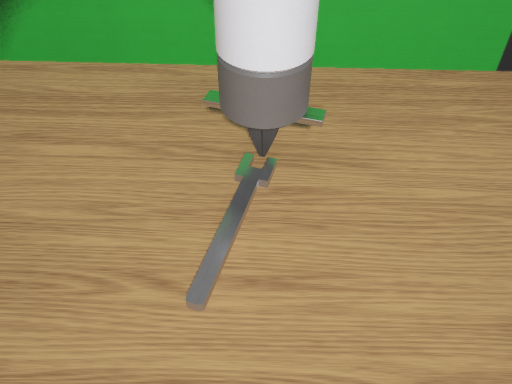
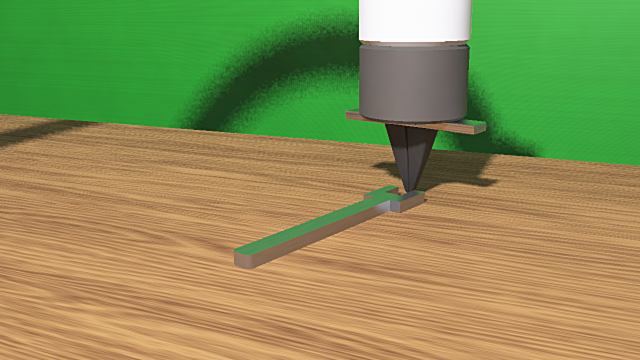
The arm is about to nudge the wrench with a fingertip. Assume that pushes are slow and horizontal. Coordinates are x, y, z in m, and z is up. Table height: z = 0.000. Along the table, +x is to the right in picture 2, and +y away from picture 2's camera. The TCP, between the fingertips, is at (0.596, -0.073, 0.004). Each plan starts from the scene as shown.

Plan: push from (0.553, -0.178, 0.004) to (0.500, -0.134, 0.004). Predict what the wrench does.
It slides, and turns clockwise by about 30° (seen from above).

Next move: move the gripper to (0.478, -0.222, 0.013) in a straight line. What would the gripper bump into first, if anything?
The wrench

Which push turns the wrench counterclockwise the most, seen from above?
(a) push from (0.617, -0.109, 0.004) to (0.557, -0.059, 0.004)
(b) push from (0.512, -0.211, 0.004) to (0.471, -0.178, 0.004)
(a)
